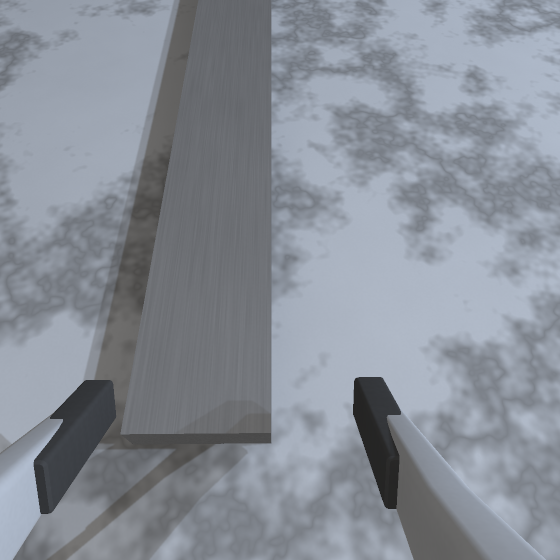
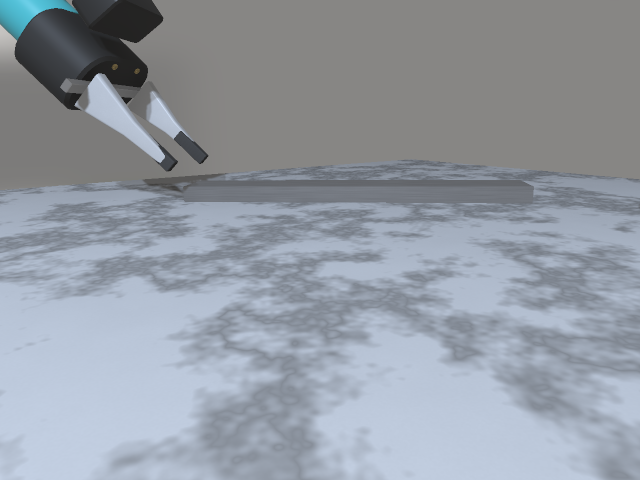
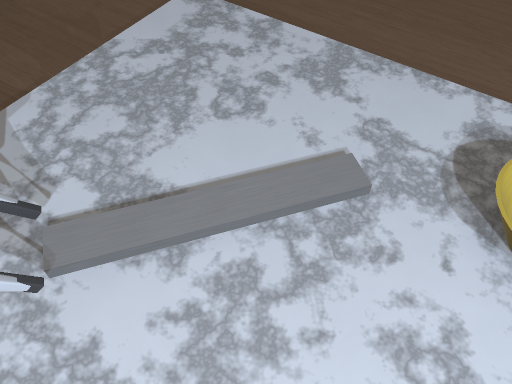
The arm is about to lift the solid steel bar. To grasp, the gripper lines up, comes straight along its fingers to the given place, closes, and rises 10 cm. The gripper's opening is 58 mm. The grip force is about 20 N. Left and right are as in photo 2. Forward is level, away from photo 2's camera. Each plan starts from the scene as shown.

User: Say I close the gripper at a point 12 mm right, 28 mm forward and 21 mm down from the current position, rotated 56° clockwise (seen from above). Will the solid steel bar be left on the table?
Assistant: Yes

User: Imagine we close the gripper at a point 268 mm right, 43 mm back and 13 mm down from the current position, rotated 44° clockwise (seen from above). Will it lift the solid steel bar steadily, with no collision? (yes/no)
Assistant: no
